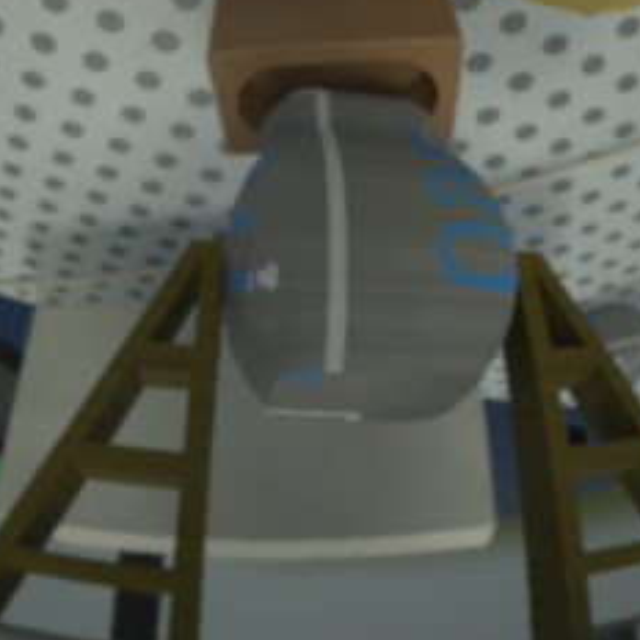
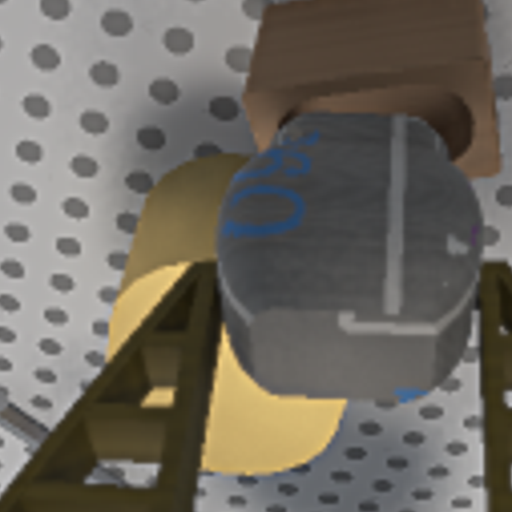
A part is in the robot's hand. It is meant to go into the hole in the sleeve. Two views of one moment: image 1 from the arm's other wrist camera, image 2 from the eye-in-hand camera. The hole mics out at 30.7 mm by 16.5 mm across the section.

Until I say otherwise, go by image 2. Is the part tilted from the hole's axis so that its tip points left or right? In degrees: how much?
0°
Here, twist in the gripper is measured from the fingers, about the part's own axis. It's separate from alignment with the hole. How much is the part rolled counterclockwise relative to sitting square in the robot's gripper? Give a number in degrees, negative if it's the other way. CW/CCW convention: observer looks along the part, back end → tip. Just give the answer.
-3
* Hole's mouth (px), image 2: (374, 134)
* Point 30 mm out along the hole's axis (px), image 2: (367, 271)
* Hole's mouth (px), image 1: (337, 103)
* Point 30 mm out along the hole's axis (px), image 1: (345, 278)
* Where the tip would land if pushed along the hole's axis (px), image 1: (351, 106)
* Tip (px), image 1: (352, 120)
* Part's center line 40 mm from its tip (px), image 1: (368, 378)
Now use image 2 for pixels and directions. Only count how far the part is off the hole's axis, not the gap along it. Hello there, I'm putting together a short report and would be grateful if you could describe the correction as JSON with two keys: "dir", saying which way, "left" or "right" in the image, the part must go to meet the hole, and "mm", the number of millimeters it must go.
{"dir": "right", "mm": 2.2}
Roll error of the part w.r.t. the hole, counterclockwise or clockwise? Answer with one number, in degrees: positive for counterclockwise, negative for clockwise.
-13
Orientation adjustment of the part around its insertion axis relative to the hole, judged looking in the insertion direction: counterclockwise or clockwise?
counterclockwise
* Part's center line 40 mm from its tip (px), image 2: (344, 341)
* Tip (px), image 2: (359, 143)
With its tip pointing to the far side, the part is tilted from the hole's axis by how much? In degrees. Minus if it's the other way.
0
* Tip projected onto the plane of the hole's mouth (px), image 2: (360, 131)
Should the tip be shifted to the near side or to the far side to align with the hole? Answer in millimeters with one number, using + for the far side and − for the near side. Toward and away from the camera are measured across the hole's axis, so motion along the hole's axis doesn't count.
0.4
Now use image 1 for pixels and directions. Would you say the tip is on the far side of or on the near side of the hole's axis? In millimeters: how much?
Far side, 1.0 mm
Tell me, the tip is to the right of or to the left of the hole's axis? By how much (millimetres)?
Right, 2.0 mm
